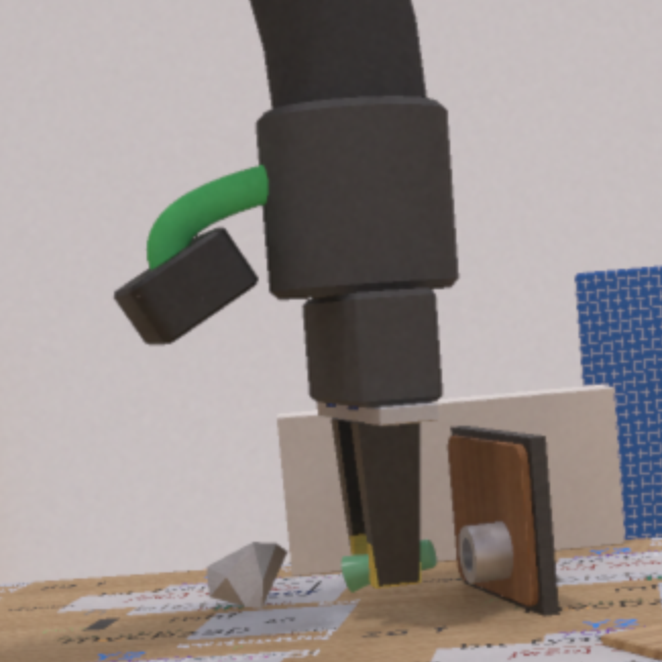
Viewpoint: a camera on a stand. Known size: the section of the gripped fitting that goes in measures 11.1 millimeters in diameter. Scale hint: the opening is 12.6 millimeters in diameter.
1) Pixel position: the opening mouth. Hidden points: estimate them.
(467, 554)
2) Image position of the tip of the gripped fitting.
(432, 552)
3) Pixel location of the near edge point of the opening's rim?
(472, 554)
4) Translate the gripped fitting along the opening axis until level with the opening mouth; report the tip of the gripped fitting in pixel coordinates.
(467, 548)
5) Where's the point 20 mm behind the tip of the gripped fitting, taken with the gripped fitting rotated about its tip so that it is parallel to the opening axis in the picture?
(379, 559)
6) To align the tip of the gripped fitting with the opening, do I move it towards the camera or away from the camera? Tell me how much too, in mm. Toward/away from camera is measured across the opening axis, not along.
Hard to tell from this view: probably between 7 mm towards and 4 mm away. A closer look or another angle would help.
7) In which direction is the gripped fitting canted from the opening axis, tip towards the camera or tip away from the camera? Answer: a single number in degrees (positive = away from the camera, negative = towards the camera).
-30
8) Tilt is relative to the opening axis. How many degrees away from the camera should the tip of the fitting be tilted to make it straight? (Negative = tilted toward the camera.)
30°
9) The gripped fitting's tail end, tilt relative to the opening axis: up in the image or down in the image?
down
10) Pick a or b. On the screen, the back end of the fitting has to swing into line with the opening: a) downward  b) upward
b
